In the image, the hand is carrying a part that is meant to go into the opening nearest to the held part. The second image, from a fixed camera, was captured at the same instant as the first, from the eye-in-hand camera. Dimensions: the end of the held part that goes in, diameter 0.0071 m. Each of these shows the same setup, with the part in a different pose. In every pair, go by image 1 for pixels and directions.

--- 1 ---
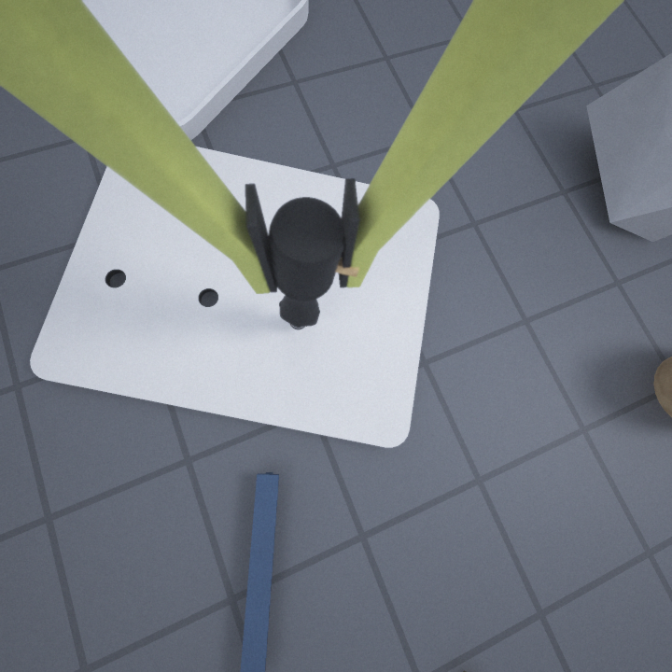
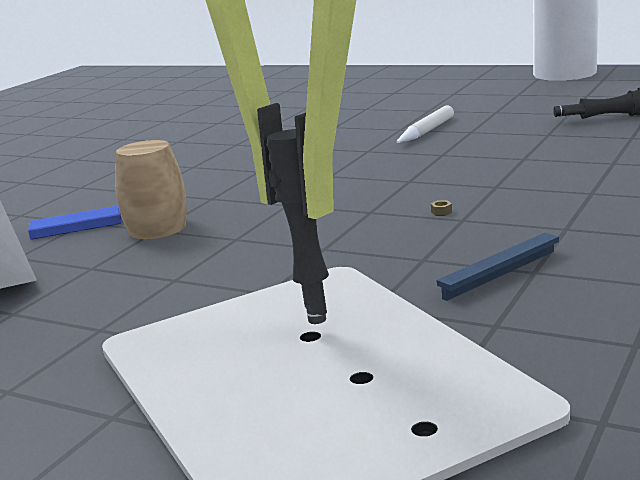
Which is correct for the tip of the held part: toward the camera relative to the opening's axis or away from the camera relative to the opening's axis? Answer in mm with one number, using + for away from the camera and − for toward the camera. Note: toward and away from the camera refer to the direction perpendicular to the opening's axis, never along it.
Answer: -3.7
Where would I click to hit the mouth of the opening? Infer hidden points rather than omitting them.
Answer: [299, 316]

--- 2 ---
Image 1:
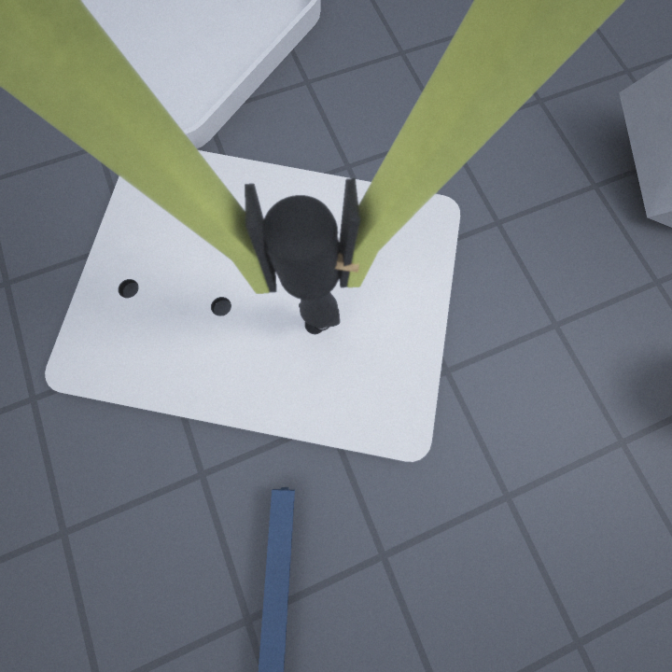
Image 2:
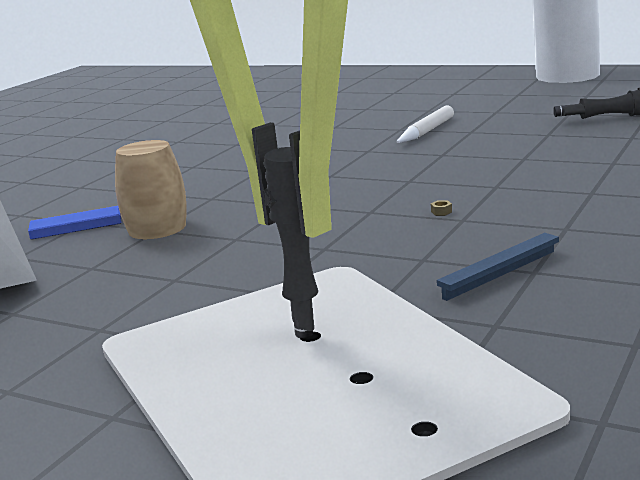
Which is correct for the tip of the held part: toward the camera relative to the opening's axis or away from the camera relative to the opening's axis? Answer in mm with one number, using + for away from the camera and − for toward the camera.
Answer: 0.4
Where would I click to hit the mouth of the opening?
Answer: [314, 324]

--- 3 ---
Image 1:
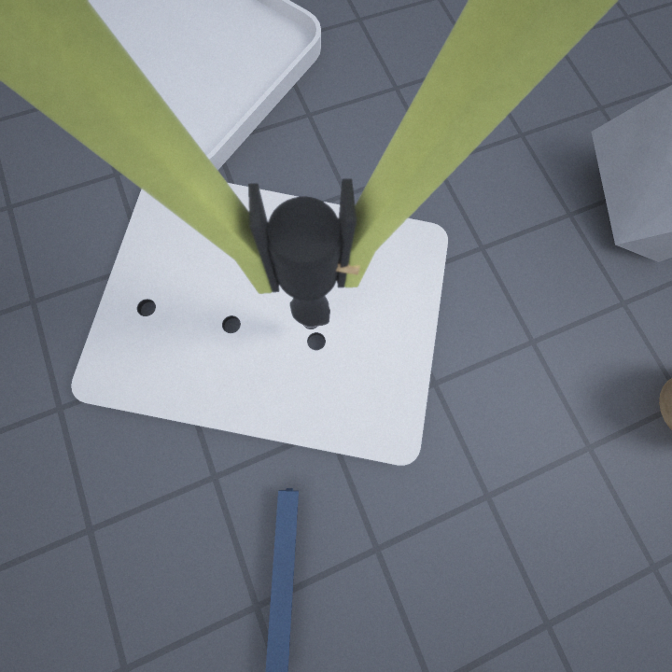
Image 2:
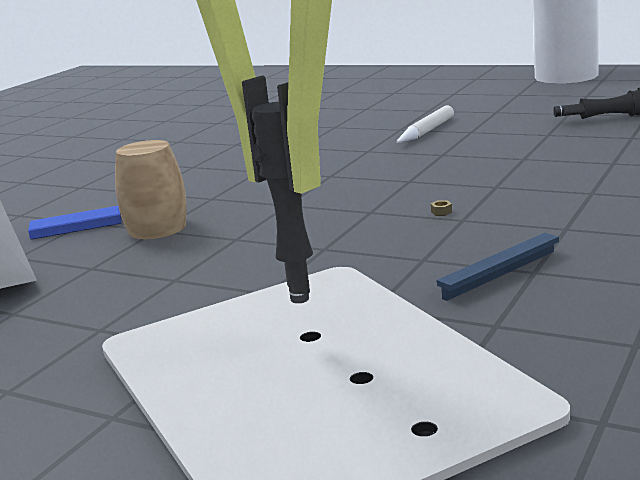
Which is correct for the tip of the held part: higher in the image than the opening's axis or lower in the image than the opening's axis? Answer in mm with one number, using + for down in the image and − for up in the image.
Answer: -4.2
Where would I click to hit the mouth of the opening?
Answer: [316, 341]

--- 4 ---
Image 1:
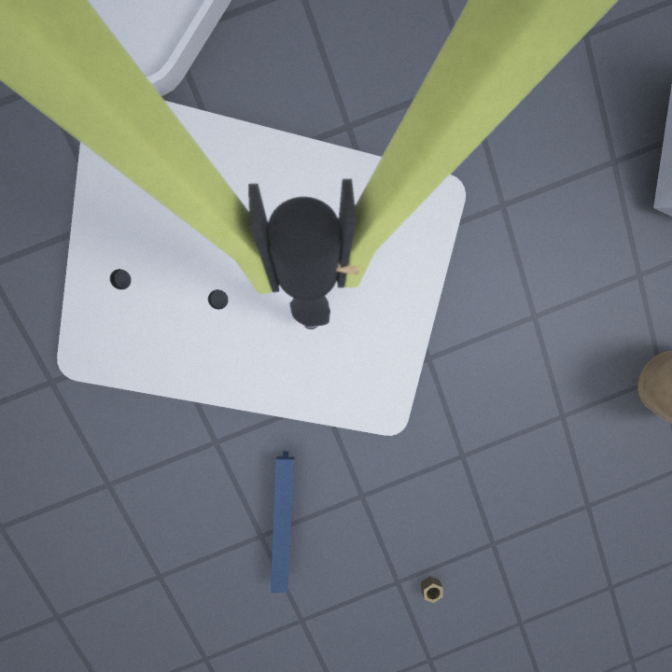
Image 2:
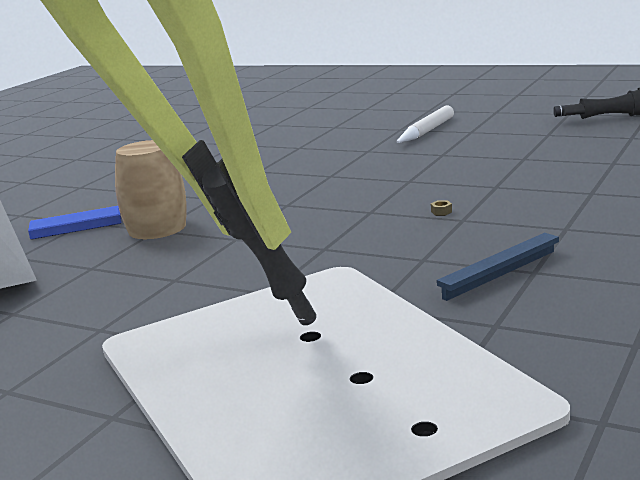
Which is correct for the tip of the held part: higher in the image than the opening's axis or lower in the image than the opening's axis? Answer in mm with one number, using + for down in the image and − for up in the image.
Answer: 0.1
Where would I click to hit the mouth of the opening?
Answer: [310, 318]

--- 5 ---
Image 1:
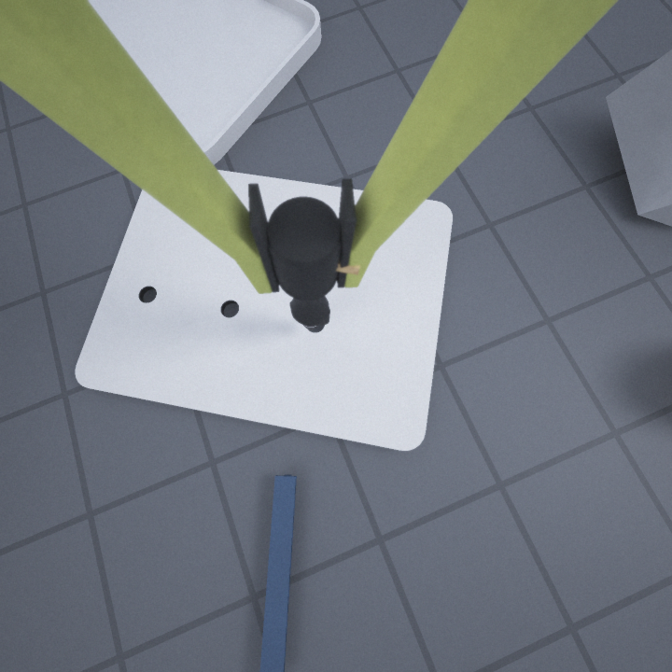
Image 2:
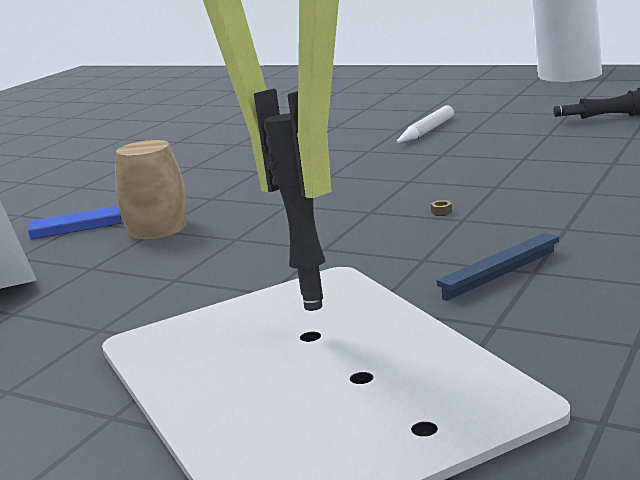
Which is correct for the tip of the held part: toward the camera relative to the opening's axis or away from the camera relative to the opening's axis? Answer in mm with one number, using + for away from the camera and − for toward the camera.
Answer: -2.3
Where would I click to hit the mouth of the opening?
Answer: [315, 323]

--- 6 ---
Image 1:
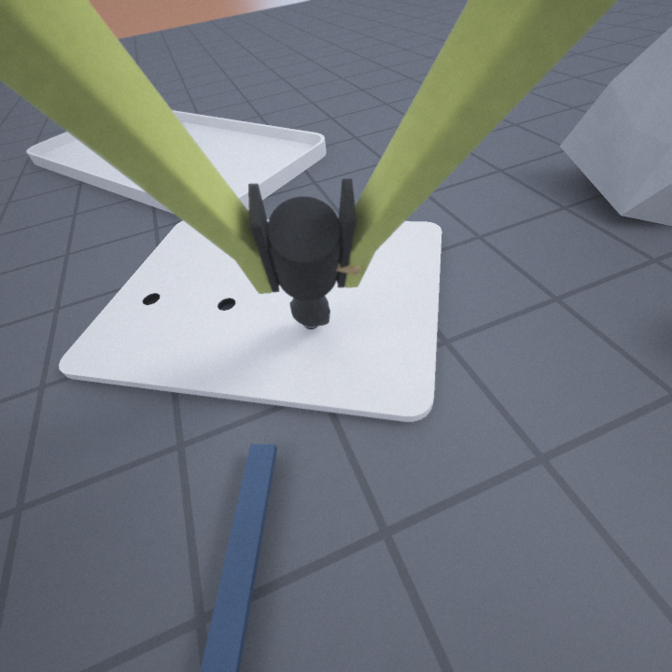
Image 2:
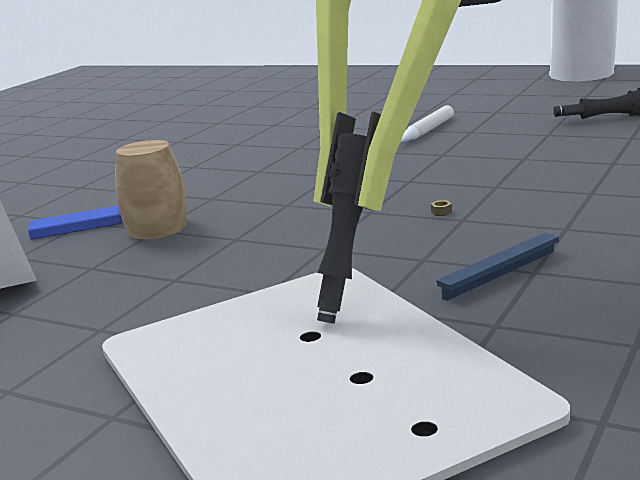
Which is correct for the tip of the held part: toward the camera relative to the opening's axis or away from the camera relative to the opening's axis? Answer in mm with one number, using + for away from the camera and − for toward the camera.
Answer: -9.2
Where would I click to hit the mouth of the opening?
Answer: [309, 309]
